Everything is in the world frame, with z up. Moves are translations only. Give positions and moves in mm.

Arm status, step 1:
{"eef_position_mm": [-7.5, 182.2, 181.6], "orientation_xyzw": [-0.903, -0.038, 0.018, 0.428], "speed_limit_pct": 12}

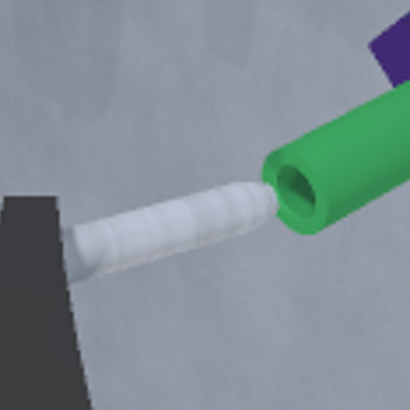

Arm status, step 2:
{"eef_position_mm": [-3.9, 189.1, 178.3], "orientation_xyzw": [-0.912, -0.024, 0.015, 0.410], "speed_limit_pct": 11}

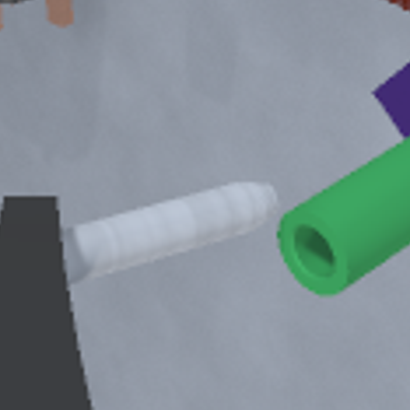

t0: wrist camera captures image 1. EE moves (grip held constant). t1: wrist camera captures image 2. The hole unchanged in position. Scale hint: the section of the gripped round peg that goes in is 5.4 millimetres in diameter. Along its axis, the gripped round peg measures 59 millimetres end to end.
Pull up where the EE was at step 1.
[-7.5, 182.2, 181.6]
